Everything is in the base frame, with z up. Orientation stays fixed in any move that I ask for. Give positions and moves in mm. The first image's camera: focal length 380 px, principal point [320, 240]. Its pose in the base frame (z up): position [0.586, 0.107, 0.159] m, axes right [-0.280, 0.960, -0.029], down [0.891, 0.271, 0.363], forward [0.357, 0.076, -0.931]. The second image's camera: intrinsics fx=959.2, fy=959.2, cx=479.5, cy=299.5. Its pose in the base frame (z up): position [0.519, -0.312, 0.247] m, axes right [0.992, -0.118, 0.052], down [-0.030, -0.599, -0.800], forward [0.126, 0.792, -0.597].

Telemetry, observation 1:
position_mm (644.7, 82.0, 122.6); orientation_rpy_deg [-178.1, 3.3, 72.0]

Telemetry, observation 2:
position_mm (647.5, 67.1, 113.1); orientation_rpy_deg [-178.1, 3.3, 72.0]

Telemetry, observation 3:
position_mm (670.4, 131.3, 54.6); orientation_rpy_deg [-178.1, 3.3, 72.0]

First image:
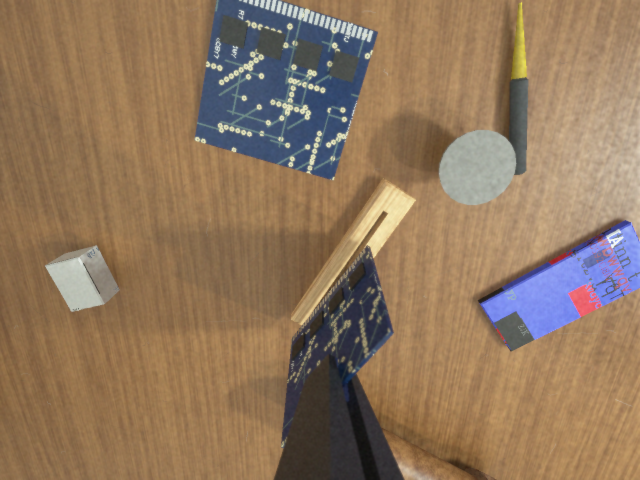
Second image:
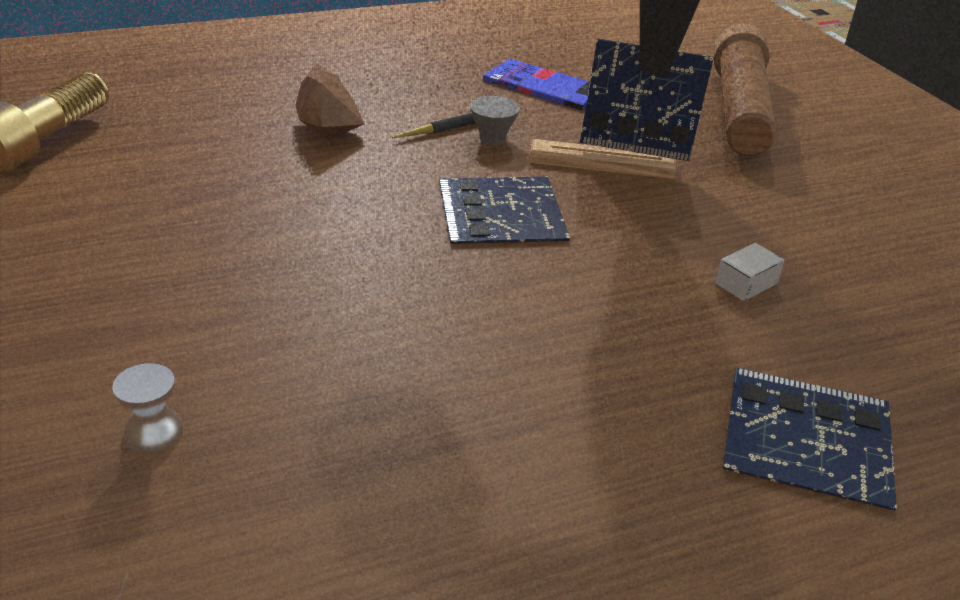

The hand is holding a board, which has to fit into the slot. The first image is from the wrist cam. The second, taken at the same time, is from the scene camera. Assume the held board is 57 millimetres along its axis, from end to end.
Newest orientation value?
[-178.1, 3.3, 72.0]
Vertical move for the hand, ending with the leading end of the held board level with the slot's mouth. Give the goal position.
(670.4, 131.3, 51.9)
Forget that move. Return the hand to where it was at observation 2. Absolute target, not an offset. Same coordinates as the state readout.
(647.5, 67.1, 113.1)
